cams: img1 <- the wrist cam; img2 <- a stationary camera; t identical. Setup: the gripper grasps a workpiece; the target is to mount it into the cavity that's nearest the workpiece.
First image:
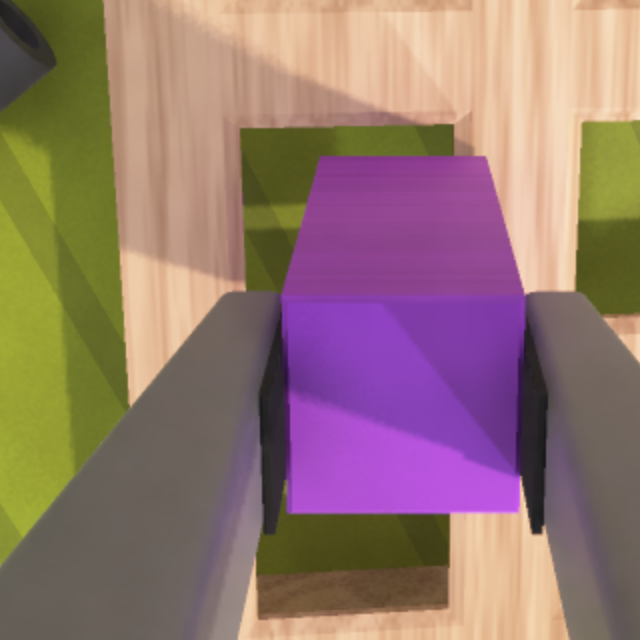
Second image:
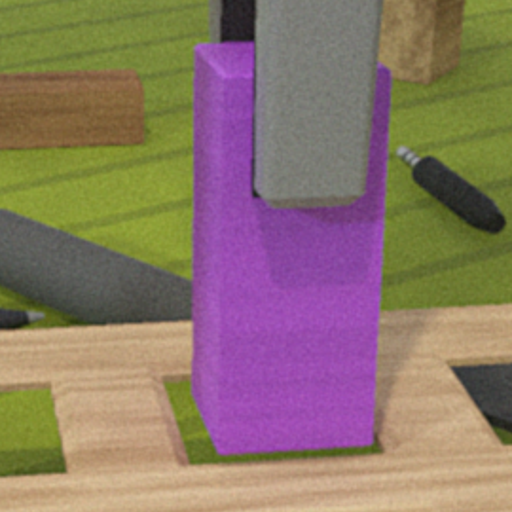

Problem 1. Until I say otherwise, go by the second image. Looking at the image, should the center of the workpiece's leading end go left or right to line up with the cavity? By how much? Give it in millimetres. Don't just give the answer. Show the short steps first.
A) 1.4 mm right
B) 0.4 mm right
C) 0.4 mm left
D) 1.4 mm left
Leading end at (278, 421), cavity at (269, 405)
Gap along the axis ≈ 1.1 mm
Pushed straight in, it lands at (278, 428)
Its miss has a component of 10.2 px right
Scale that way ≈ 7.12 px/mm
Offset = 10.2 / 7.12 = 1.4 mm
=> D
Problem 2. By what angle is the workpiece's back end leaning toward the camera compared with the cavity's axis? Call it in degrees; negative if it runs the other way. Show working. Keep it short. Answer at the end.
If it were straight, the workpiece would be seen about 62° from end-on
It's seen about 67° from end-on
Its back end leans 67 - 62 = 5° away from the camera, so its leading end points toward the camera
=> -5
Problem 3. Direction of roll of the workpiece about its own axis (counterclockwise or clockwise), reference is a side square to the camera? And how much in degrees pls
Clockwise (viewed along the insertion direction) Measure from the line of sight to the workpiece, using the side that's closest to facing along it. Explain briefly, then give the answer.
Across its leading end, its midline runs from (208, 425) to (348, 416)
Square to the camera, that would run from (207, 419) to (350, 423)
So it's rolled about 13° counterclockwise
=> counterclockwise, 13°
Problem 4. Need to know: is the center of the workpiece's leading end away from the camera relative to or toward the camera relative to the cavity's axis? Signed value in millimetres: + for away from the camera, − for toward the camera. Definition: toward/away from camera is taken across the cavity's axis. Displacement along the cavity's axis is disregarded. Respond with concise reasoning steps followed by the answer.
The second image: leading end at (278, 421), cavity at (269, 405)
The first image: leading end at (403, 234), cavity at (349, 231)
Let g be the gap along the axis, d the offset away from the second image's camera, and s the offset to the right in the second image
s ≈ 1.4 mm
In the second image it looks -2.2 mm out along the axis: 0.88 g + 0.47 d = -2.2
In the first image it looks 6.7 mm across the axis (right is positive): -0.93 d + 0.37 s = 6.7
Solving: g = 1.1 mm, d = -6.6 mm
=> -6.6
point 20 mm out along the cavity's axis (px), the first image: (358, 284)
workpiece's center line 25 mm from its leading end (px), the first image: (403, 304)
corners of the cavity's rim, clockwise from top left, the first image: (239, 130), (455, 126), (453, 326), (246, 334)
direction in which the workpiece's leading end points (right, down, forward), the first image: [0.00, -0.26, 0.97]
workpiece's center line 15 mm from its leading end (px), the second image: (281, 319)
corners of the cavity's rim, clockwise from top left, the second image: (160, 367), (338, 357), (387, 445), (190, 458)
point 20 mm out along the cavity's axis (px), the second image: (275, 276)
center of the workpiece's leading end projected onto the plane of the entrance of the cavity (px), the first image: (402, 231)
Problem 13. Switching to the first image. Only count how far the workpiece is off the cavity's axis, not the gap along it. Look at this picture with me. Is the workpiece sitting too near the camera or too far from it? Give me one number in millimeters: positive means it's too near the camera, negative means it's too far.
-1.6 mm
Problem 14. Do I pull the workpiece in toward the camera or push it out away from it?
Pull it in toward the camera, 1.6 mm.
